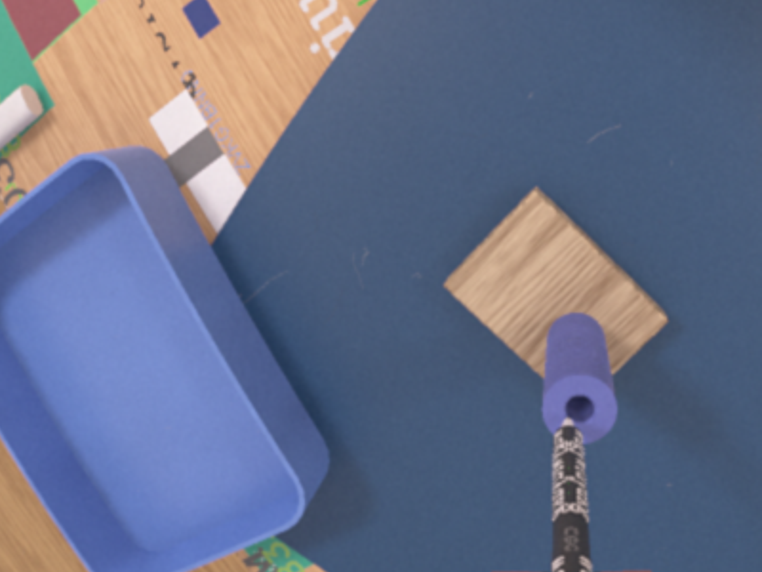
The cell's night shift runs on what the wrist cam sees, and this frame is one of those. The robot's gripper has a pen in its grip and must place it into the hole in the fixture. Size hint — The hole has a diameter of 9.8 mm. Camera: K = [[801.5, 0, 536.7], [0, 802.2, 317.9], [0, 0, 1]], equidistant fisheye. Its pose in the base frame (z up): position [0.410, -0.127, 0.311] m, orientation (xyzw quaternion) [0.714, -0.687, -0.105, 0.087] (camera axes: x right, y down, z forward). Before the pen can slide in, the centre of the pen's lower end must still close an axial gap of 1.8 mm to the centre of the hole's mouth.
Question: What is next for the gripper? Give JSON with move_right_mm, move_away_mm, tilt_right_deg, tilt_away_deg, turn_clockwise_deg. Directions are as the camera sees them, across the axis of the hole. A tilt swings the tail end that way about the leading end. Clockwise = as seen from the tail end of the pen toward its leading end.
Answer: {"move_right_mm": 4.0, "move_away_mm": -1.7, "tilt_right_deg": 0, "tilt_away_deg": 0, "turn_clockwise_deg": 0}
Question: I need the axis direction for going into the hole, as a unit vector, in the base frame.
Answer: [0.00, 0.00, -1.00]
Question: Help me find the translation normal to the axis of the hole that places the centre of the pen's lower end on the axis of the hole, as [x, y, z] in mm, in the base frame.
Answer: [2.0, -3.9, 0.0]
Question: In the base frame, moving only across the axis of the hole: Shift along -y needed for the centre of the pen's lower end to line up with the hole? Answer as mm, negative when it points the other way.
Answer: 3.9
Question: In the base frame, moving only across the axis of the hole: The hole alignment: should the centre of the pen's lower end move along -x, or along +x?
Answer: +x
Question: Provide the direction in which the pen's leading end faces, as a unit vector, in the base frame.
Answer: [0.00, 0.01, -1.00]
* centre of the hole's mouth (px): x=579, y=410
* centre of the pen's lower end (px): x=567, y=417
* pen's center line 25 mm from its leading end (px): x=568, y=449
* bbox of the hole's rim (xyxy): [565, 396, 594, 423]
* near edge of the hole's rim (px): x=579, y=396
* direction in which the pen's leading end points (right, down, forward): [0.02, -0.27, 0.96]
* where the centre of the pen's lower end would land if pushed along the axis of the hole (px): x=567, y=415
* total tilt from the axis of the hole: 0°
